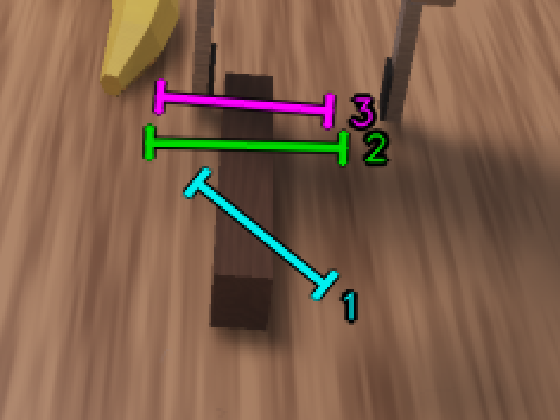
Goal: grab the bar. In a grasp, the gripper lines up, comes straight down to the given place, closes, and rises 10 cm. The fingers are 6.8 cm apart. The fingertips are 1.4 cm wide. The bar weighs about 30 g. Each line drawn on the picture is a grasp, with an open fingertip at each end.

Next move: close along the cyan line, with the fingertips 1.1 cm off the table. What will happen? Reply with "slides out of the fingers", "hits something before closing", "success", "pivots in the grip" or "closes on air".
success
